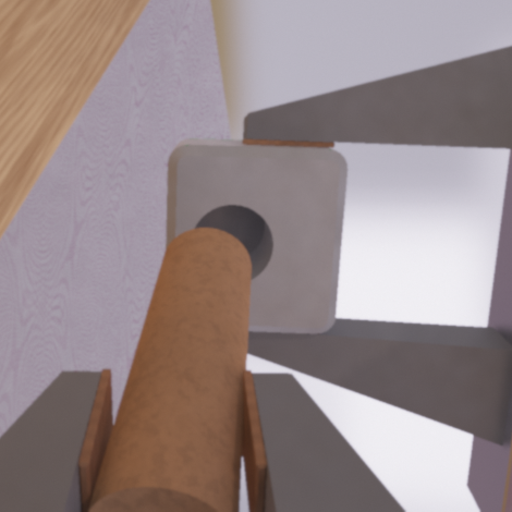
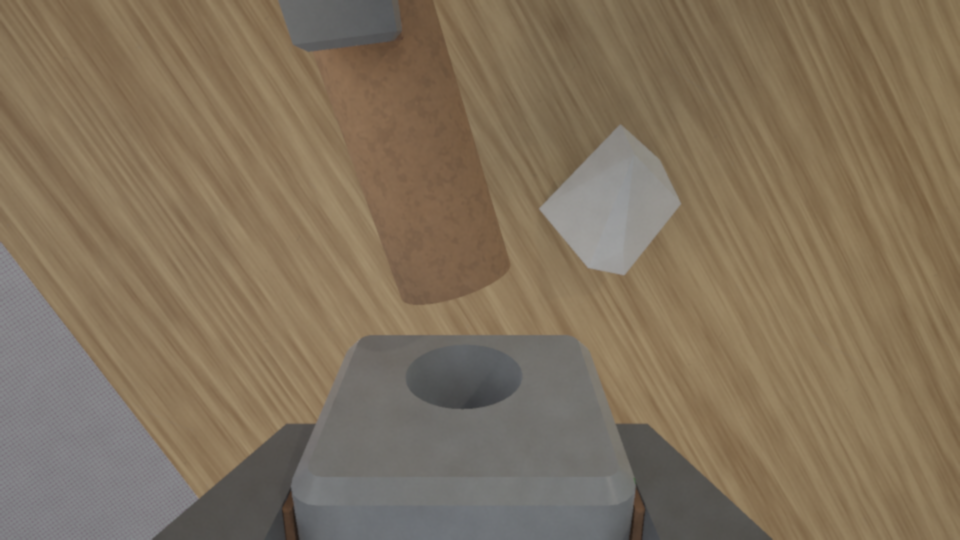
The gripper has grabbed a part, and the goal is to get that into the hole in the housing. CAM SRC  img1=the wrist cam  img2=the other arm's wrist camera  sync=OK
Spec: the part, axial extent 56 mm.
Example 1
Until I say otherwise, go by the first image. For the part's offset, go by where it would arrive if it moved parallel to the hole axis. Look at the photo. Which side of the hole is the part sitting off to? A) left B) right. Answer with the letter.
A

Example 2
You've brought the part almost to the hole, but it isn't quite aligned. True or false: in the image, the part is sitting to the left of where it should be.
True

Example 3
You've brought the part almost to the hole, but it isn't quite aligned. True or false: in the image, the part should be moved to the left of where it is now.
False

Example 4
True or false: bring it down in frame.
False

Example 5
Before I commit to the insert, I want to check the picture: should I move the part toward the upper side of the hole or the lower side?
Move it toward the upper side in the picture.

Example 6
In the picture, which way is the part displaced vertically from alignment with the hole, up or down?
Down

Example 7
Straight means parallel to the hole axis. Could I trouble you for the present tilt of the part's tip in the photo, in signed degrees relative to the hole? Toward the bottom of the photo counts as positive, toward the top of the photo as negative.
-16°

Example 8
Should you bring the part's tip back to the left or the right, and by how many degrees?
The left, 5°

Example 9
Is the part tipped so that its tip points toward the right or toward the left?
Its tip points toward the right.
